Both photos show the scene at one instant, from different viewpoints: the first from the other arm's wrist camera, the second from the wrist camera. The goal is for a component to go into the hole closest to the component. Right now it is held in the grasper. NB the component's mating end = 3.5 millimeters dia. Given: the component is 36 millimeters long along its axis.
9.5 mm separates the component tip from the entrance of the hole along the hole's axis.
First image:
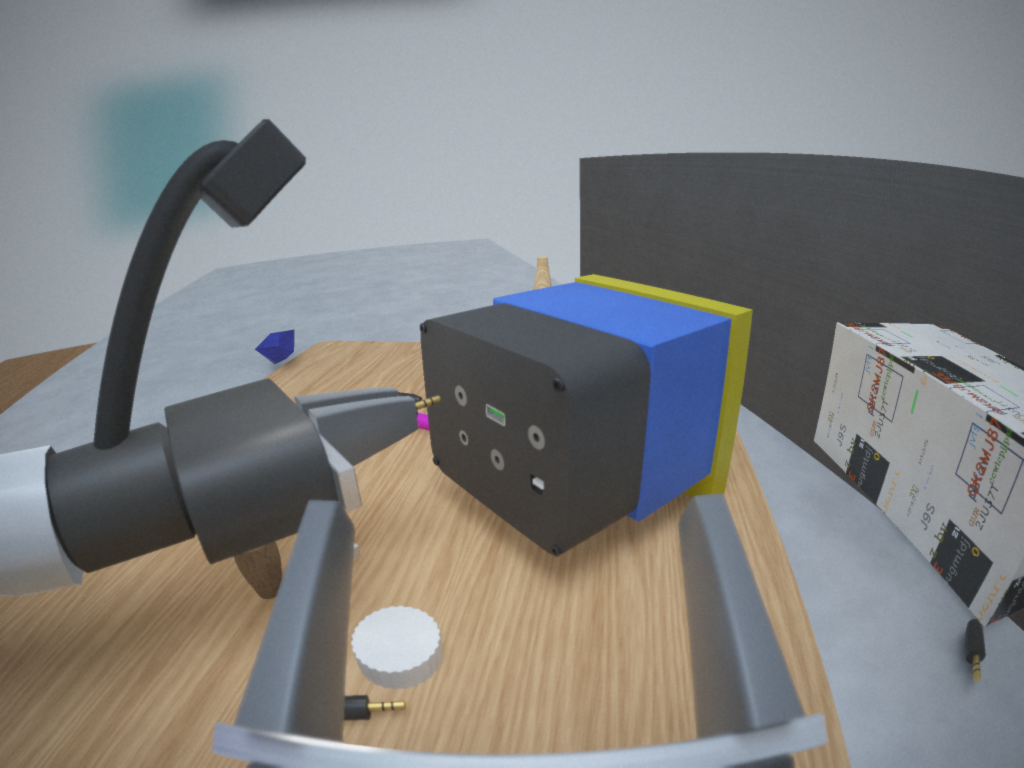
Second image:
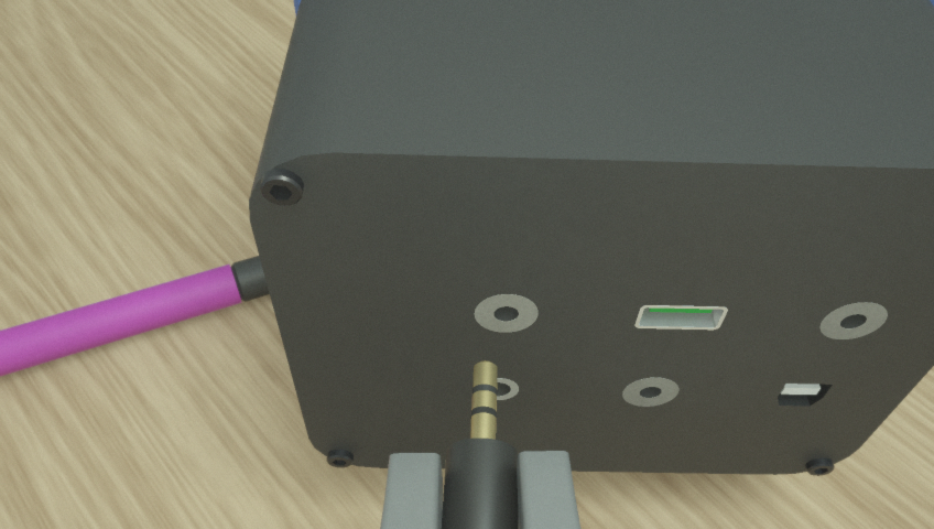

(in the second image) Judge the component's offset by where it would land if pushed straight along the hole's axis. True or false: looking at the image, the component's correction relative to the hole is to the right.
True
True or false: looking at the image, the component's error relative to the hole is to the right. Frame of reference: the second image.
False
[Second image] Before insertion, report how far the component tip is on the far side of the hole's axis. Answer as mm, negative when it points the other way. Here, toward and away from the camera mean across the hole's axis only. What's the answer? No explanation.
0
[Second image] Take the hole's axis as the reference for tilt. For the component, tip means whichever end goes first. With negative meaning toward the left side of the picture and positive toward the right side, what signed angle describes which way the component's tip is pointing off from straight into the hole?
+2°
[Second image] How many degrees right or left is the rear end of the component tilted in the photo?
2° left.
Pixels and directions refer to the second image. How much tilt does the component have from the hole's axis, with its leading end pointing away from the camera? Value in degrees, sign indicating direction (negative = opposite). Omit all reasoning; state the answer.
-1
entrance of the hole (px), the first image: (460, 395)
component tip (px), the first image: (439, 398)
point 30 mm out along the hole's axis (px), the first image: (404, 413)
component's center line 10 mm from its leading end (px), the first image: (420, 405)
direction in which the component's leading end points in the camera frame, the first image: [0.81, -0.27, 0.52]
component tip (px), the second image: (485, 365)
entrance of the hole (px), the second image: (506, 313)
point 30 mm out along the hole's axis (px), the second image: (512, 499)
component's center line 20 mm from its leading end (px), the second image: (480, 496)
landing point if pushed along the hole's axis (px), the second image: (485, 312)
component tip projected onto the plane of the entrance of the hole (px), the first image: (457, 393)
